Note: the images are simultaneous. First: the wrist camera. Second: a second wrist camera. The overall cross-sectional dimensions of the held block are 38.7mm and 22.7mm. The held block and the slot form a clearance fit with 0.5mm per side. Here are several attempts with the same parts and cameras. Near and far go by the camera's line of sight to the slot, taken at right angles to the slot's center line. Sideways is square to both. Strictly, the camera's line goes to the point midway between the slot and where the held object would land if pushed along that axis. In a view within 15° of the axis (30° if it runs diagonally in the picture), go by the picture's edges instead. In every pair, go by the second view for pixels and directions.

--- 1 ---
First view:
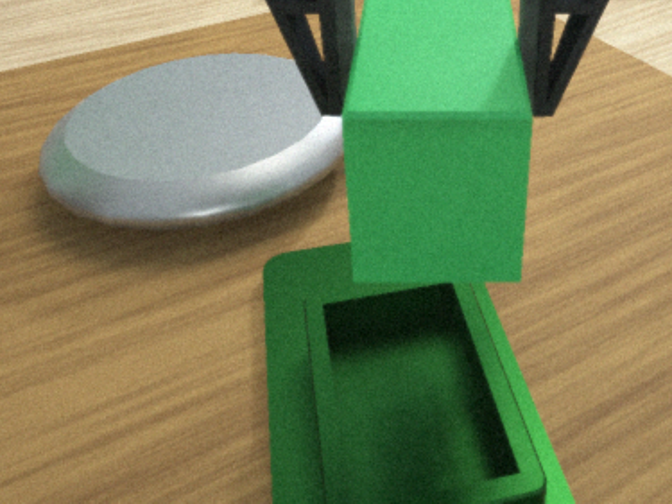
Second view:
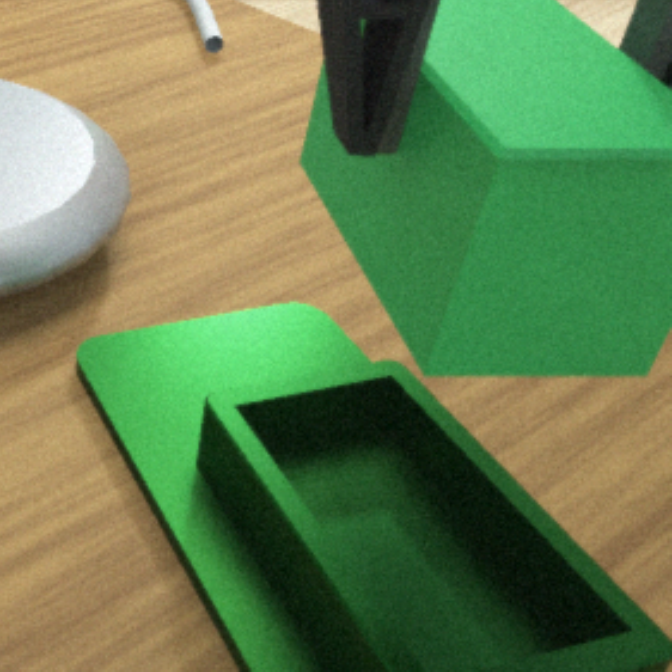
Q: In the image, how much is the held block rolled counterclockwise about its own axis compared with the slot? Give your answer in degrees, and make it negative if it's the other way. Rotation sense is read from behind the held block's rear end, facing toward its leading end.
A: -13
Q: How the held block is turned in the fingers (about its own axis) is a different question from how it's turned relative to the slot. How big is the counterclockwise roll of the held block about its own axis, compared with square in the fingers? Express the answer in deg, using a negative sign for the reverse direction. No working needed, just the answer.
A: 0
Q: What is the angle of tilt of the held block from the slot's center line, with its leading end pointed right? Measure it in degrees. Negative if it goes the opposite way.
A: -3
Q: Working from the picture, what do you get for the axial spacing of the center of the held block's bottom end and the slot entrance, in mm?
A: 26.0 mm

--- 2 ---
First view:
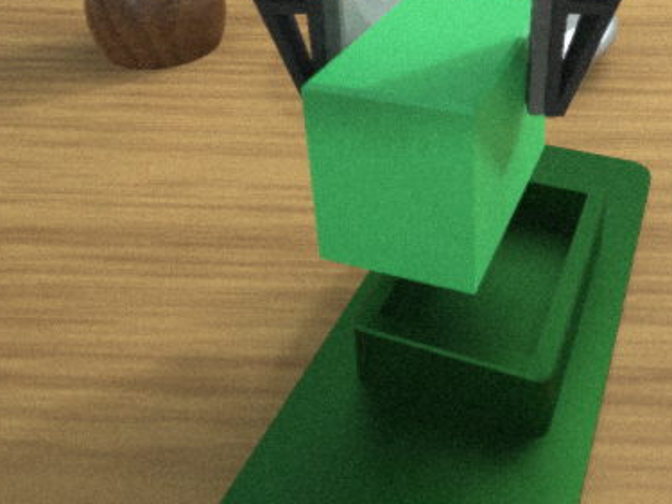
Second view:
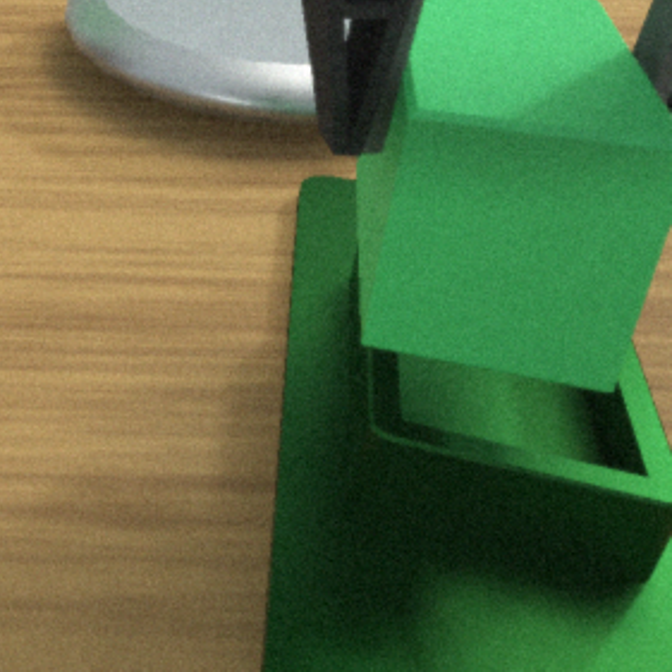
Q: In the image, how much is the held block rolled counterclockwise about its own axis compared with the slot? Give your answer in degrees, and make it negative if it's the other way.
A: 0
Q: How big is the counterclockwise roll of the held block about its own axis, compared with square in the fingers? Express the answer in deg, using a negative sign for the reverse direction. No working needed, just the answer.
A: -20
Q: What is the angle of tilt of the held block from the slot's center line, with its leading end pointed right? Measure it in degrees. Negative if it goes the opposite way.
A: +2
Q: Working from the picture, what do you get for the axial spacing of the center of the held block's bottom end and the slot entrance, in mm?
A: 11.1 mm

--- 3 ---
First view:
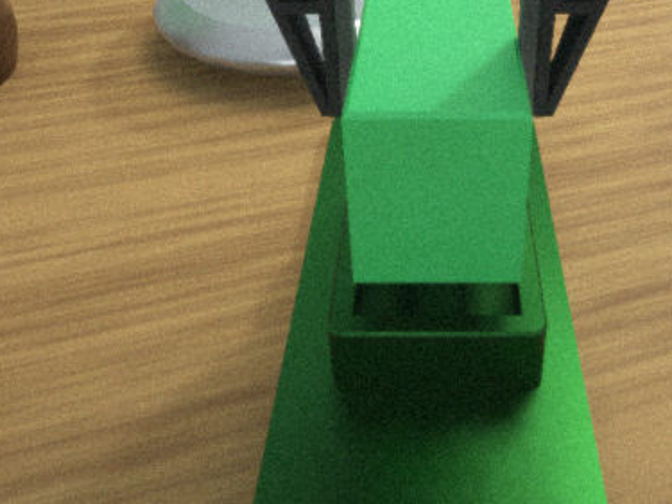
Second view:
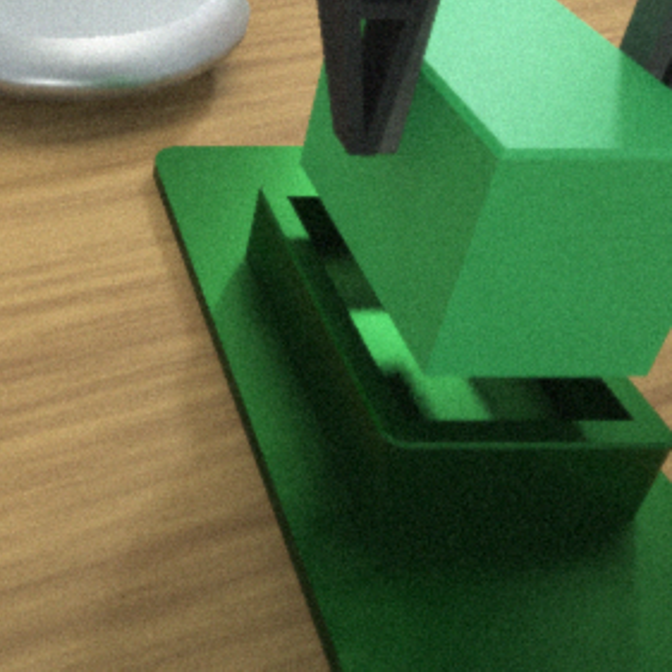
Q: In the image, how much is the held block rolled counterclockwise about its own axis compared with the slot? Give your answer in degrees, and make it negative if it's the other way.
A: 0
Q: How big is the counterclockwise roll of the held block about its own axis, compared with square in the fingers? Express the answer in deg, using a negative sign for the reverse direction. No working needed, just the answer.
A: 0
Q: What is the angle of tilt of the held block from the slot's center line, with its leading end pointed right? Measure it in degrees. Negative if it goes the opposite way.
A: 0
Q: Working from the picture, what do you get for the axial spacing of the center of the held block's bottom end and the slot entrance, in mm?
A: 5.0 mm
